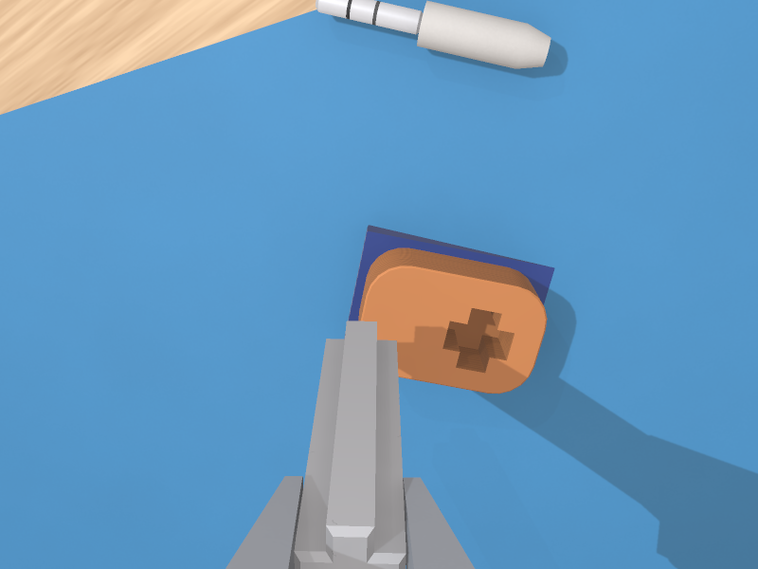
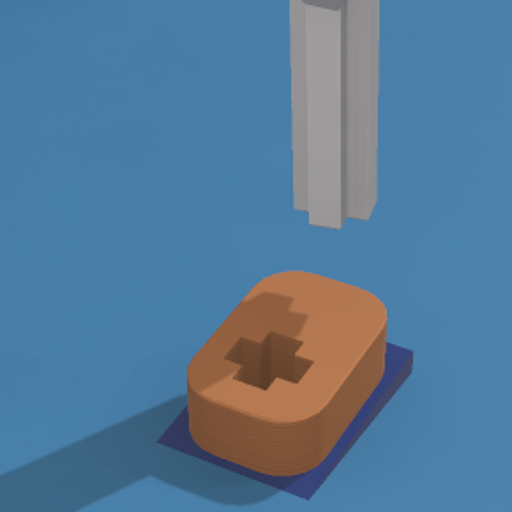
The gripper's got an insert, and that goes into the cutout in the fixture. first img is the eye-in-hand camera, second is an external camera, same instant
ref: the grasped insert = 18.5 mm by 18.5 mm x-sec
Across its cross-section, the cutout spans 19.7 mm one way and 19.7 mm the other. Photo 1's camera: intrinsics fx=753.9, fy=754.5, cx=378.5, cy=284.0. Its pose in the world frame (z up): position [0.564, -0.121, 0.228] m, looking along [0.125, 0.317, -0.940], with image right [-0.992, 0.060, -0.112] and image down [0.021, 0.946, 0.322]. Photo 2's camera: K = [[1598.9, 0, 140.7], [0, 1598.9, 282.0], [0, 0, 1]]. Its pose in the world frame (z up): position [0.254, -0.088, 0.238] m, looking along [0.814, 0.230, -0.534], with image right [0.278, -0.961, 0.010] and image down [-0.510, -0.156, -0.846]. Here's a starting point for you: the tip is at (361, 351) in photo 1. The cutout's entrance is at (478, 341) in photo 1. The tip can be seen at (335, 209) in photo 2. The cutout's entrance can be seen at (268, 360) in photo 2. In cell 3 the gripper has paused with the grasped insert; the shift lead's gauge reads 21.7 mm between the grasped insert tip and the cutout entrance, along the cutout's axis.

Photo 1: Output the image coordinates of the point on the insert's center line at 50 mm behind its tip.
(355, 462)
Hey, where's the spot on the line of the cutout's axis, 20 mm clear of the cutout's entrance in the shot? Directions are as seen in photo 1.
(488, 371)
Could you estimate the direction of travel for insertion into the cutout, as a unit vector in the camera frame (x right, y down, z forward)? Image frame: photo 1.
[-0.01, -0.35, 0.94]
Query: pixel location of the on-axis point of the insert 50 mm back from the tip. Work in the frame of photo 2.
(334, 26)
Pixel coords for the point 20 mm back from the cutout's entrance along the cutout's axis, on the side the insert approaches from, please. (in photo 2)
(268, 294)
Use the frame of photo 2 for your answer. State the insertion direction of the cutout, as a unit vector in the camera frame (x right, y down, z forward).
[0.05, 0.79, 0.62]
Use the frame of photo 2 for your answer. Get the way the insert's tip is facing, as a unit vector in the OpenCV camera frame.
[0.08, 0.79, 0.60]
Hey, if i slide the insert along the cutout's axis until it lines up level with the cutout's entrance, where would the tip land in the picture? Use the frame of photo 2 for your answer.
(333, 279)
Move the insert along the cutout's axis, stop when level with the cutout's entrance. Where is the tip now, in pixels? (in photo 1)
(362, 319)
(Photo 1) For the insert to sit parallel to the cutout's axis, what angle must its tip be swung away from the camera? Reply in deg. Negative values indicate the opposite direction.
1.4
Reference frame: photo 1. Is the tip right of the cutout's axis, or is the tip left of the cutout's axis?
Left
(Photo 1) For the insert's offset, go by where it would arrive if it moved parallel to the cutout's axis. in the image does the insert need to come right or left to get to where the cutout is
right
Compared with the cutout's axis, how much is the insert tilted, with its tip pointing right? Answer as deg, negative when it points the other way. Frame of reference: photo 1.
0.6
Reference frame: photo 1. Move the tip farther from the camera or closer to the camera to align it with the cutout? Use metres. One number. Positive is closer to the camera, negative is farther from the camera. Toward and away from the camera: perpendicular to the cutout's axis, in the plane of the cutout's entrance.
-0.0121
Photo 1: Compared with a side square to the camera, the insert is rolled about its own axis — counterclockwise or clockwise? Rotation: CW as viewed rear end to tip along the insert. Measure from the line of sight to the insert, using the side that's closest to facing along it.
Counterclockwise
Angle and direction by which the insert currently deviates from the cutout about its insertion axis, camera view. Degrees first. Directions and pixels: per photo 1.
10.1° counterclockwise
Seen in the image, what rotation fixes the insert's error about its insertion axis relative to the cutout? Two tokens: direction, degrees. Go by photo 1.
clockwise 10.1
